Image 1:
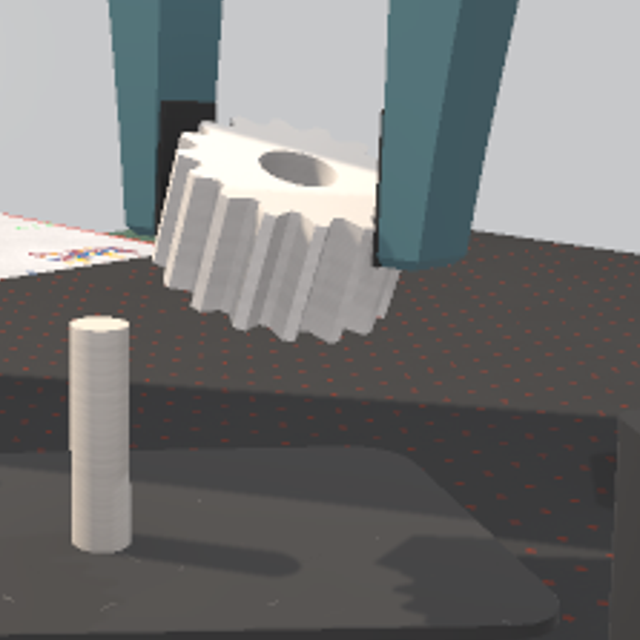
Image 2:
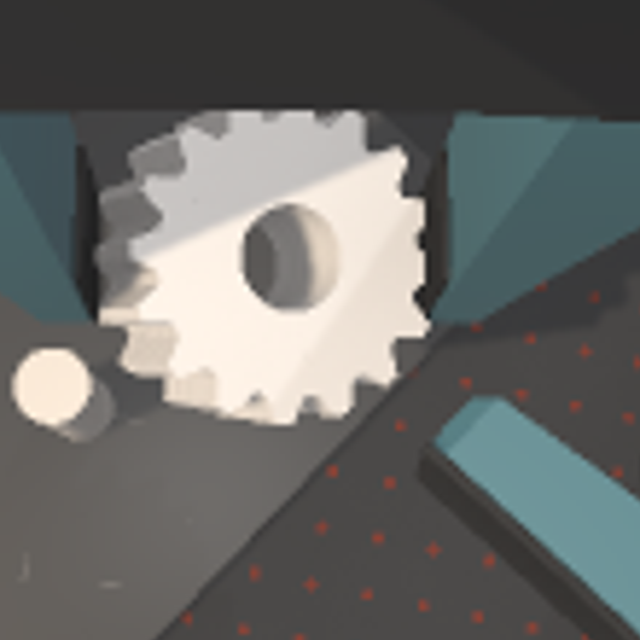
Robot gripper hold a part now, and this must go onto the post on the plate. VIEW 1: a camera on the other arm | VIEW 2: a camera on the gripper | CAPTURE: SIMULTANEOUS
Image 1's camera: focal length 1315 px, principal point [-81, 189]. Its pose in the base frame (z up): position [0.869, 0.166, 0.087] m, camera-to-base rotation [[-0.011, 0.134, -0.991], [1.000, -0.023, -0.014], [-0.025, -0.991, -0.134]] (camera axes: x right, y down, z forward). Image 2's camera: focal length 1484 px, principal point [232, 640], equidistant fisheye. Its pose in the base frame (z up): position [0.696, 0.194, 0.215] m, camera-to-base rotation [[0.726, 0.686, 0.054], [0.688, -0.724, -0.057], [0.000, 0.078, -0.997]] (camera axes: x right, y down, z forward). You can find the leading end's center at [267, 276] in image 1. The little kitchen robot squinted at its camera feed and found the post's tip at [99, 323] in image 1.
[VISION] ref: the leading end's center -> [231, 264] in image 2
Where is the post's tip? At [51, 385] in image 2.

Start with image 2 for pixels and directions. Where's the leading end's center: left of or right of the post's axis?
Right
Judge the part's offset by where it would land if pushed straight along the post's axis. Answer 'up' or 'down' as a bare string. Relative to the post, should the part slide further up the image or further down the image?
down
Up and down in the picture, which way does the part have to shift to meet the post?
Down
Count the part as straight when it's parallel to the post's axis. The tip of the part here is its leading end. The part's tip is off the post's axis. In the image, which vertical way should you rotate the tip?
Down
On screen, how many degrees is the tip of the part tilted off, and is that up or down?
7°, up
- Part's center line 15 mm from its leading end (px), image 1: [292, 188]
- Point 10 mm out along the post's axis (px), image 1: [99, 260]
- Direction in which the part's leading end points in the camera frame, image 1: [-0.12, 0.88, 0.46]
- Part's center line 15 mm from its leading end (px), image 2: [280, 259]
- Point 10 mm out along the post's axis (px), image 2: [41, 377]
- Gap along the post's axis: 8.3 mm
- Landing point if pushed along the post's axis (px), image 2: [231, 276]
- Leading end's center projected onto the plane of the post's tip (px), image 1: [267, 330]
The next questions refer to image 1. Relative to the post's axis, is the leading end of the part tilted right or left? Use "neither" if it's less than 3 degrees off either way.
Left
